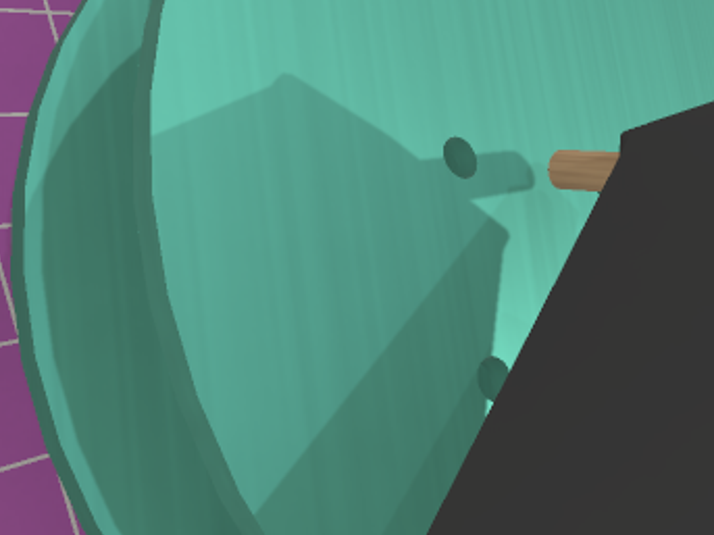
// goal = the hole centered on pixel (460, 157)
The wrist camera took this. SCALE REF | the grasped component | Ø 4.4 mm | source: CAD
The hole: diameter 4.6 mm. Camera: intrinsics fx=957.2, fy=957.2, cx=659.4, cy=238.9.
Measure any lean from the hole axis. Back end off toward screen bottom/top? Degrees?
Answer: Toward screen bottom, 19°
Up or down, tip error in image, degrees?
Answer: Up 19°
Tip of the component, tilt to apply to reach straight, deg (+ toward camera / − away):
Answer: 7°
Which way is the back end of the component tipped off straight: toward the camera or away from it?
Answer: The back end is tipped toward the camera.
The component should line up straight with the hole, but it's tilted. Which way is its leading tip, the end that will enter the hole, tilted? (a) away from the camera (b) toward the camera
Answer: a
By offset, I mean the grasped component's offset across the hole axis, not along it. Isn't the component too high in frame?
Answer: No
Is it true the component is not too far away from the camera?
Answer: No
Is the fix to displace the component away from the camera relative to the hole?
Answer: No
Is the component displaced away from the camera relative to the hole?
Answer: Yes
